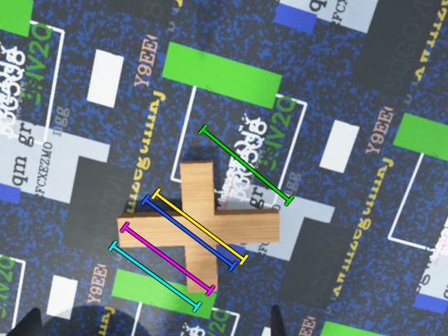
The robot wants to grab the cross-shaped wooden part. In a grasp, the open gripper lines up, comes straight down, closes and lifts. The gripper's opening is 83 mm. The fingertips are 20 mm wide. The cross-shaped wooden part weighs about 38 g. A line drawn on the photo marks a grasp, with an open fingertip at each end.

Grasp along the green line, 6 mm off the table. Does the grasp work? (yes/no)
no
